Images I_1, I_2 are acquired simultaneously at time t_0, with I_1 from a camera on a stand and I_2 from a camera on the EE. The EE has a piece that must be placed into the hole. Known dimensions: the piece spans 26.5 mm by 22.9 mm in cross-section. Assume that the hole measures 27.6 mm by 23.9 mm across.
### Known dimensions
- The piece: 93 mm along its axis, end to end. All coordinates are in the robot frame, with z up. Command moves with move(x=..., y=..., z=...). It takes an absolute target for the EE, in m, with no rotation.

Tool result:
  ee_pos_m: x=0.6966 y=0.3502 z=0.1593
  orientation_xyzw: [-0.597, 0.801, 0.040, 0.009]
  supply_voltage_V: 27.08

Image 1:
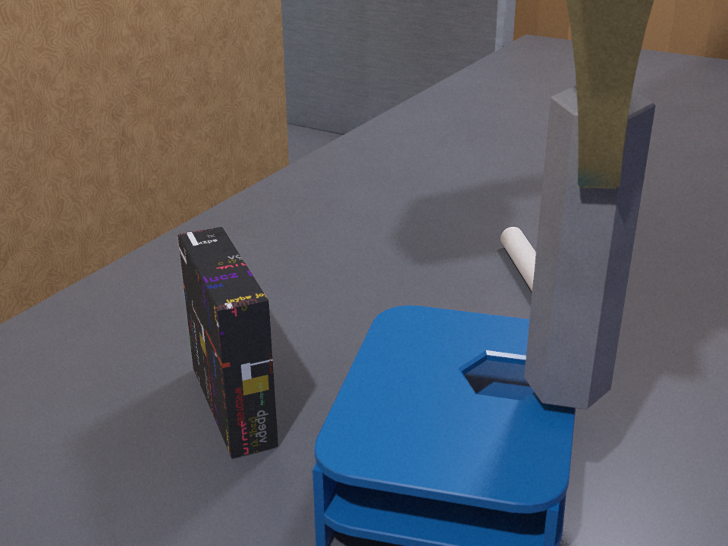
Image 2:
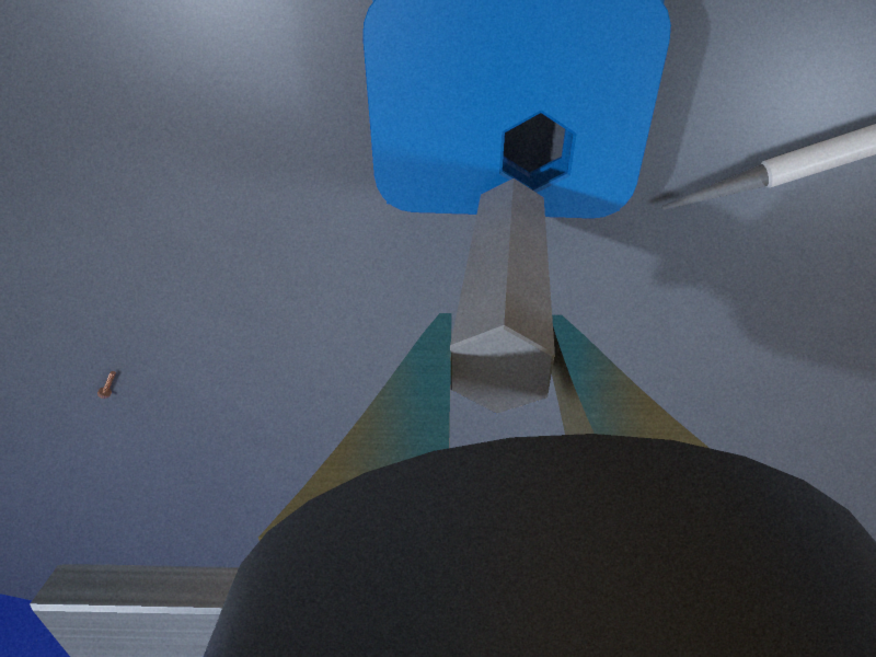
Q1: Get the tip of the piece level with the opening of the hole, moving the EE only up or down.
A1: move(x=0.6966, y=0.3502, z=0.1546)
